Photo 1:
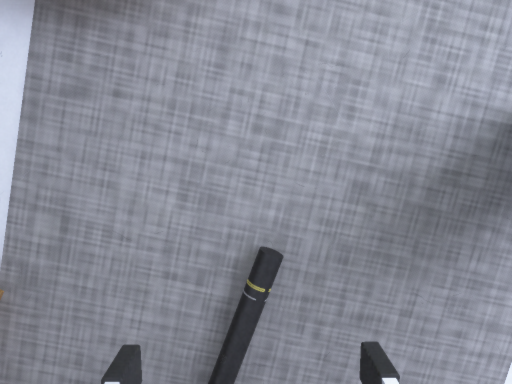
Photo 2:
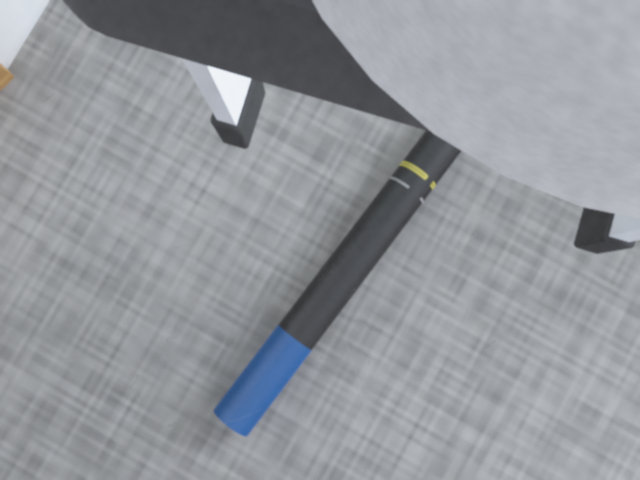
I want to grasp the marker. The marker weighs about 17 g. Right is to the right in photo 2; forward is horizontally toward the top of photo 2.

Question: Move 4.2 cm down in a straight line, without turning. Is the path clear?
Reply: Yes
